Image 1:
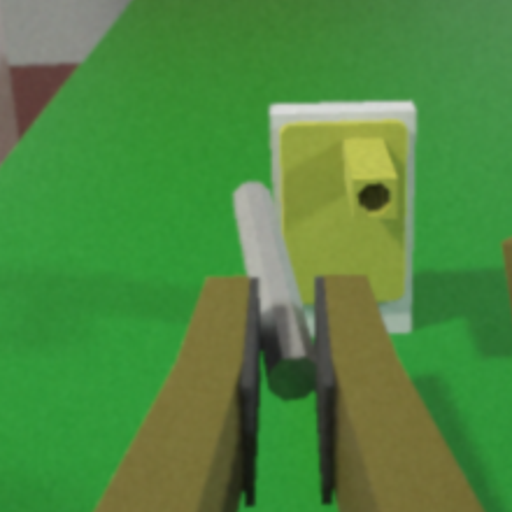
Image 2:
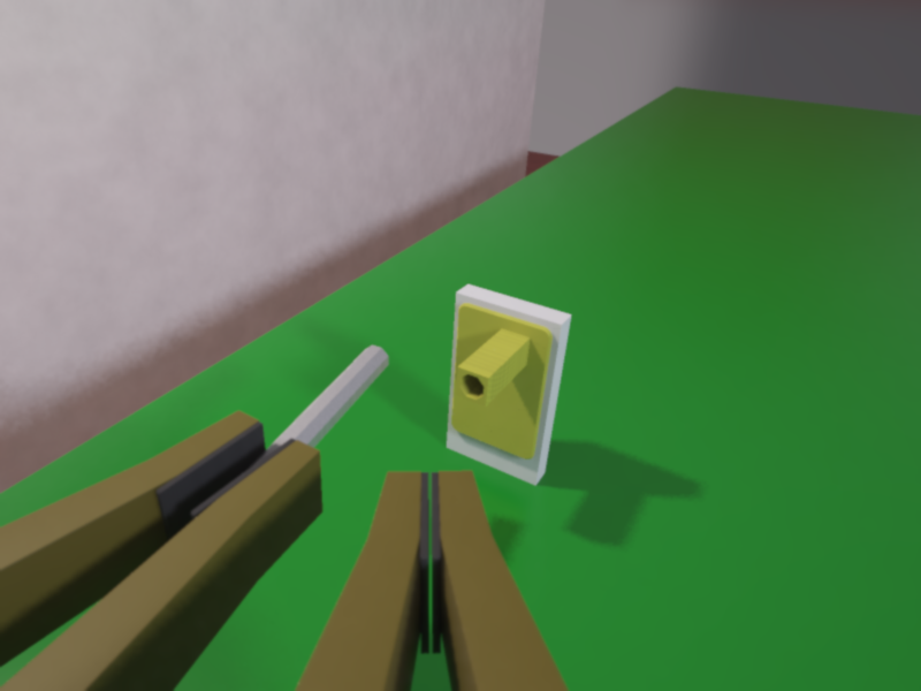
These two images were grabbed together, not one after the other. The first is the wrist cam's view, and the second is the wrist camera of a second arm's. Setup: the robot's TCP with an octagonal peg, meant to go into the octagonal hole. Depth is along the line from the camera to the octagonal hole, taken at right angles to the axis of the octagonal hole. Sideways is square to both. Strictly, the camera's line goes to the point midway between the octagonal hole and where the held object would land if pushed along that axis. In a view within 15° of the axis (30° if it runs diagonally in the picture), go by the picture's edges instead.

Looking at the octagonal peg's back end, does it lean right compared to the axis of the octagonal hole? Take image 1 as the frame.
Yes
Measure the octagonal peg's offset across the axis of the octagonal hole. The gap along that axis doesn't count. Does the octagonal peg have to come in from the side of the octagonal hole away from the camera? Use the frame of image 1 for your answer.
No
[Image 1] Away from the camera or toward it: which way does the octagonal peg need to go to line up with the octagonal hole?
away
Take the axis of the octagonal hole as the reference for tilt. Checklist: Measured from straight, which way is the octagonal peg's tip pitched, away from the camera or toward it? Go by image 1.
The tip is pitched 4° toward the camera.
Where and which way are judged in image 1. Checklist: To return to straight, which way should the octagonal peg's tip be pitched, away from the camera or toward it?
The tip should be pitched 4° away from the camera.
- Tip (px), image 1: (251, 198)
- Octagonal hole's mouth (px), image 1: (374, 199)
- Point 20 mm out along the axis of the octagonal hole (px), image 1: (384, 233)
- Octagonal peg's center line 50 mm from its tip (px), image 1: (280, 320)
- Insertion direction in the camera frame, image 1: [-0.05, -0.29, 0.96]
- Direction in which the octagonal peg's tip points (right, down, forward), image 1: [-0.19, -0.34, 0.92]
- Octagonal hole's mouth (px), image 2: (471, 386)
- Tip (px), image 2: (376, 357)
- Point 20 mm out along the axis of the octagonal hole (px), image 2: (439, 417)
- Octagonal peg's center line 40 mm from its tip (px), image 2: (307, 430)
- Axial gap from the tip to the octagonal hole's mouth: 9.9 mm
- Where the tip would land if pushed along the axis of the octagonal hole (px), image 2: (394, 344)
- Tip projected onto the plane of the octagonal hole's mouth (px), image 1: (253, 183)
